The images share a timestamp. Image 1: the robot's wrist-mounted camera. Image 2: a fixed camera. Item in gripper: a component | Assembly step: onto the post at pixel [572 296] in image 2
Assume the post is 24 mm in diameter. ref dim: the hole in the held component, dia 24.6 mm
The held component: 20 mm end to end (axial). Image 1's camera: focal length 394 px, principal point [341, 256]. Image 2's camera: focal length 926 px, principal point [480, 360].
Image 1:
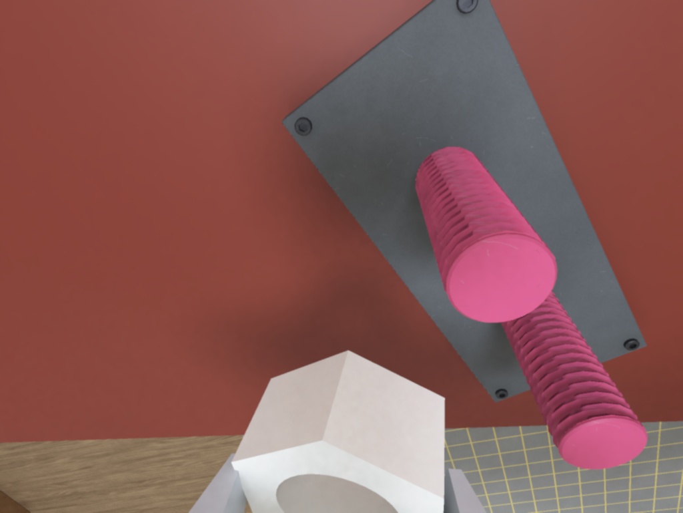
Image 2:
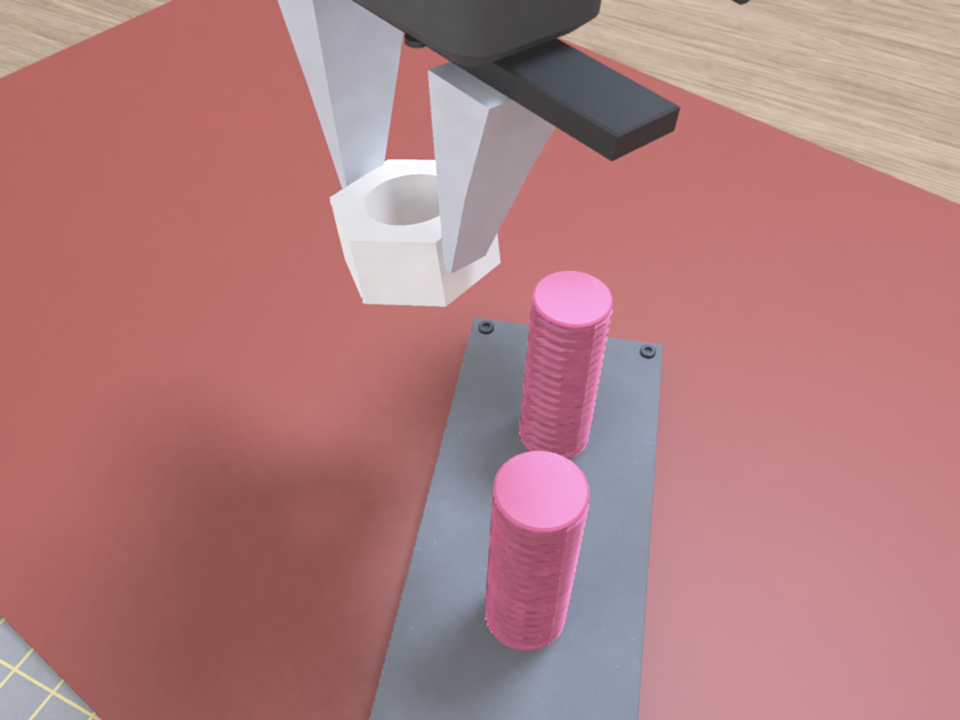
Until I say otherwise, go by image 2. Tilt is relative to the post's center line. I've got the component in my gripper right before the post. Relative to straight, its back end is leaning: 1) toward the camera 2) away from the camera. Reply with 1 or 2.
2
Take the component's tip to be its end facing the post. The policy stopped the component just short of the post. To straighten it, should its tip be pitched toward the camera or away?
Its tip should be pitched away from the camera.
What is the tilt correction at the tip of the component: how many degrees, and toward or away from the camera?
5.6° away from the camera
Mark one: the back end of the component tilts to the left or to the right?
left
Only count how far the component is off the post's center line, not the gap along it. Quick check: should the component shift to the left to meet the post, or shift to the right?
It should shift to the right.
